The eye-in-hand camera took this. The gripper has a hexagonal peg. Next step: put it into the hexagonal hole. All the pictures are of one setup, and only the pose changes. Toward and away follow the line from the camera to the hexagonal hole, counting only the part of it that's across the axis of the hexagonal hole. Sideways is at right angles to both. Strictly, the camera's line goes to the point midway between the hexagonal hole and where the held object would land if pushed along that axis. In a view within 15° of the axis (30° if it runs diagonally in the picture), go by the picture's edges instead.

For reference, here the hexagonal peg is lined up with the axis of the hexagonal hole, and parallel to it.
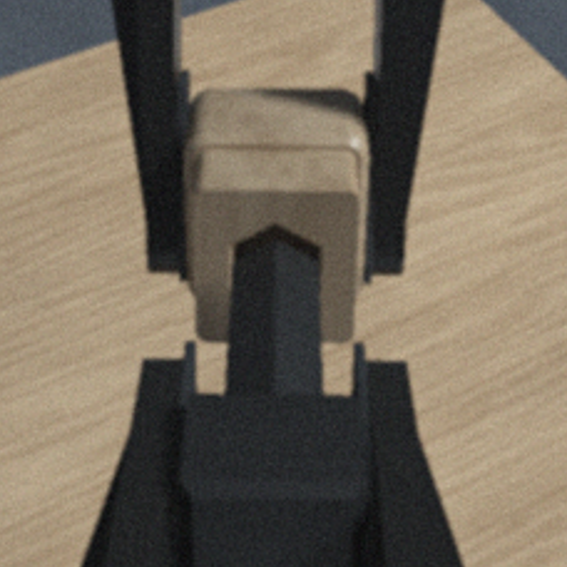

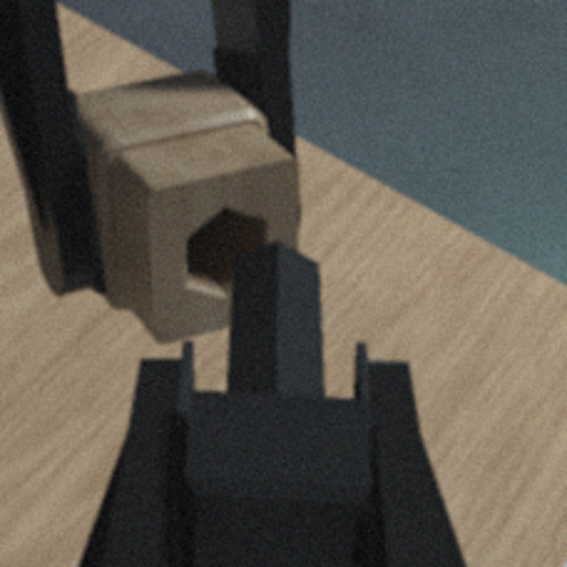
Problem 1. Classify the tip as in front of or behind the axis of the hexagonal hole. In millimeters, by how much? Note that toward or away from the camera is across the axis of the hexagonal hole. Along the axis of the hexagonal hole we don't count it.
3.4 mm behind
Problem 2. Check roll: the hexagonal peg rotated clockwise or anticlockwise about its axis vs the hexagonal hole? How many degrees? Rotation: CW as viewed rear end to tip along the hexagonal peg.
3° clockwise
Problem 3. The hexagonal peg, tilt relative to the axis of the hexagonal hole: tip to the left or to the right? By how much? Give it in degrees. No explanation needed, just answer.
22° right
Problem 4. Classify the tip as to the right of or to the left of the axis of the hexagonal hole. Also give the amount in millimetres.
1.5 mm right
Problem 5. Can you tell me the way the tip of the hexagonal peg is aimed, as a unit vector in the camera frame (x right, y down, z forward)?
[0.02, -0.55, 0.84]
